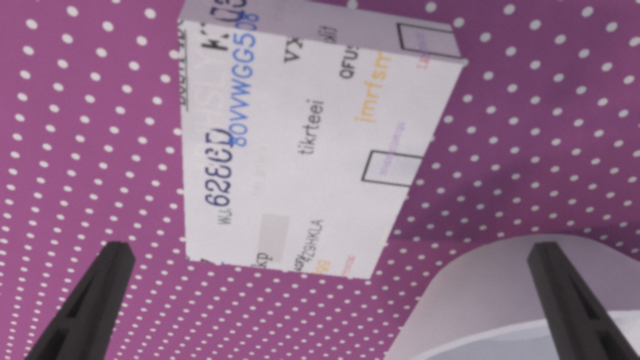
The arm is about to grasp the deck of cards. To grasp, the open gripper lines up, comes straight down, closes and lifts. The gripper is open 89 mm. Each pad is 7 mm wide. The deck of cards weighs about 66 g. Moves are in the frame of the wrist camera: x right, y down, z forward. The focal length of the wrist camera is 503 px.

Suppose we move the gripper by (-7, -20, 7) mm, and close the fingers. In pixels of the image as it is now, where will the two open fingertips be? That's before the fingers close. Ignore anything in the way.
(113, 163) and (488, 162)

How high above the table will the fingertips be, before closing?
22 mm

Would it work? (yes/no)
no

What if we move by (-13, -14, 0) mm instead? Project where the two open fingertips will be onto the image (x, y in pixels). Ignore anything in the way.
(75, 188) and (472, 187)
